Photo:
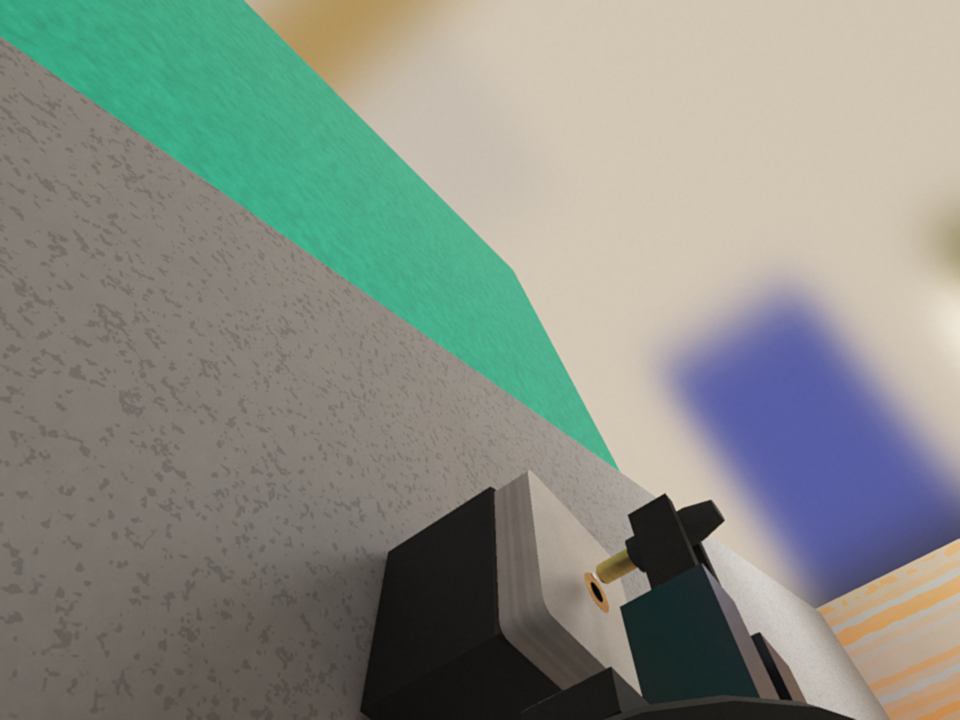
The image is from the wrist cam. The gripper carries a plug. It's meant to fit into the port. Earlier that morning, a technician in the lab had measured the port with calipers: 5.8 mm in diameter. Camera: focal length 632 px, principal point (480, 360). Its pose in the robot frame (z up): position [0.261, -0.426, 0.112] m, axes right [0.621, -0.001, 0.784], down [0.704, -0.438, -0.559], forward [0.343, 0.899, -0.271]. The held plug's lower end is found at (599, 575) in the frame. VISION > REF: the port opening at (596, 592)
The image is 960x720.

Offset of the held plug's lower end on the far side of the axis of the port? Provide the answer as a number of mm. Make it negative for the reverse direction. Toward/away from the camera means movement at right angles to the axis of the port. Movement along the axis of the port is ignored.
-3.0

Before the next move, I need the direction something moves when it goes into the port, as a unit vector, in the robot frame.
[0.00, 0.00, -1.00]

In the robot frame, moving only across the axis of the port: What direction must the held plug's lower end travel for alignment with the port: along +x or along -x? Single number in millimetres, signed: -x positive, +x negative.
-4.3

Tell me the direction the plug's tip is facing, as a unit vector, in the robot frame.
[0.00, 0.00, -1.00]

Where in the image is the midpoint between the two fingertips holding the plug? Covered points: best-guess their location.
(661, 520)

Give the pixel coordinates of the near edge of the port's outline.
(593, 593)

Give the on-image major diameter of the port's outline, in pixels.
23 px

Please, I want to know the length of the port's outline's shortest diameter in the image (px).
7 px

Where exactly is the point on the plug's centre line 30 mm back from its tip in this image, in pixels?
(699, 520)

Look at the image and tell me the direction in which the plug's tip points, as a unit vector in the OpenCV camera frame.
[-0.78, 0.56, 0.27]

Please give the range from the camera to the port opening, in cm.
18.4 cm

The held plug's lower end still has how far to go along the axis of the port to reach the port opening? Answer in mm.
3.9 mm

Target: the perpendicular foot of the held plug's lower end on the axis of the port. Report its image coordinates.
(608, 585)
